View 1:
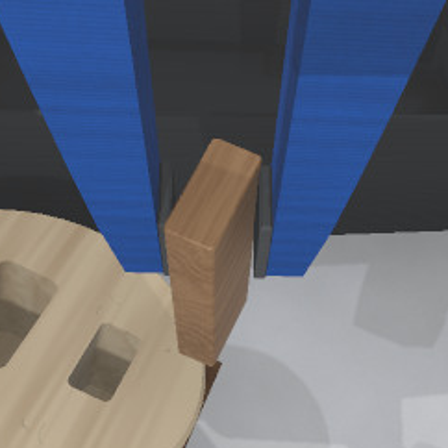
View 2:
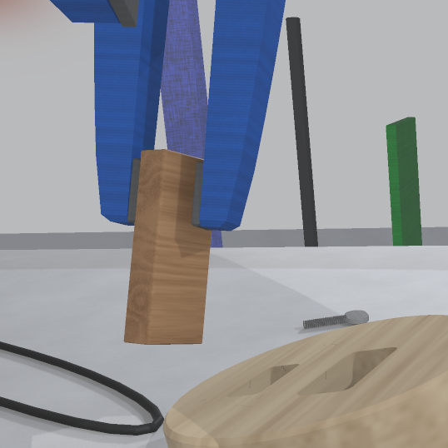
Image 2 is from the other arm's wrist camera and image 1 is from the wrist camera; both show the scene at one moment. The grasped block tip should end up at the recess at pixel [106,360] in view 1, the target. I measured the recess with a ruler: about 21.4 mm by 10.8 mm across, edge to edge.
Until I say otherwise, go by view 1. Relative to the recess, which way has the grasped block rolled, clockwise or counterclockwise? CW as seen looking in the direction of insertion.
clockwise
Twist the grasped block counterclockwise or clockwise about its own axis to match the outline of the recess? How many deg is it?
counterclockwise, 4 deg
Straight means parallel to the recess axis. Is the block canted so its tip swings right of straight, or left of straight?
Right
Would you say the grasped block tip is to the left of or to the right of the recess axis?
right
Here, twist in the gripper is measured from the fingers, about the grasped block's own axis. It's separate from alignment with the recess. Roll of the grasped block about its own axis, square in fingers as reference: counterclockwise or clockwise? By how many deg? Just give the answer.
clockwise, 24 deg
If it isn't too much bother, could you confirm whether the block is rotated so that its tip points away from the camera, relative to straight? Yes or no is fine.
Yes
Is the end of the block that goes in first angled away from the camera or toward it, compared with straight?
away
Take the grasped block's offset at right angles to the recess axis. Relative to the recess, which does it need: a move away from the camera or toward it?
toward
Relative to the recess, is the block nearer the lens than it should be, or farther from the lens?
Farther
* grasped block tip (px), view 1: x=213, y=324
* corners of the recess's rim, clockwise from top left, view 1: x=103, y=320, x=143, y=339, x=108, y=404, x=64, y=383
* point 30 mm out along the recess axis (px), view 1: x=130, y=276
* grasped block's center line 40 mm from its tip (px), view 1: x=213, y=223
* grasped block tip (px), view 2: x=164, y=343
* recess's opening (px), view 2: x=264, y=379
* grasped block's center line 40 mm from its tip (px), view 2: x=177, y=189
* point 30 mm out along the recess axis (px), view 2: x=233, y=270
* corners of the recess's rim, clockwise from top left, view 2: x=223, y=397, x=269, y=367, x=301, y=363, x=258, y=394
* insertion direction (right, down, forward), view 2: [0.25, 0.96, 0.11]
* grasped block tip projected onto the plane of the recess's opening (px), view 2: x=181, y=402
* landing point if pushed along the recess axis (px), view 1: x=194, y=364
